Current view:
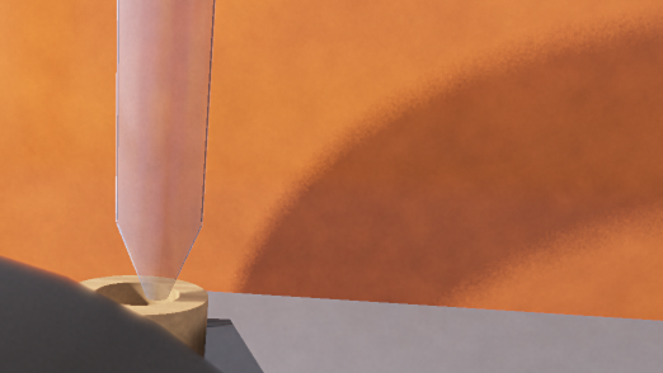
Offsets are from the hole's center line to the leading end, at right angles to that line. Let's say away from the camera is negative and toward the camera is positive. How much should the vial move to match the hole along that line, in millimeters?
-4 mm
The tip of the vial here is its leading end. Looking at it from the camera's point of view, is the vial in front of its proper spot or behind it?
front
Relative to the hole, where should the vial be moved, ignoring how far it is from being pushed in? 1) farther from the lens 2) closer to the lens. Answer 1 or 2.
1
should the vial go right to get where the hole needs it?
no
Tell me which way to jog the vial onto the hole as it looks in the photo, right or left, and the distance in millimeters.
Left, 5 millimeters
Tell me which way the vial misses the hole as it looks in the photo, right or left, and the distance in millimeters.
Right, 5 millimeters
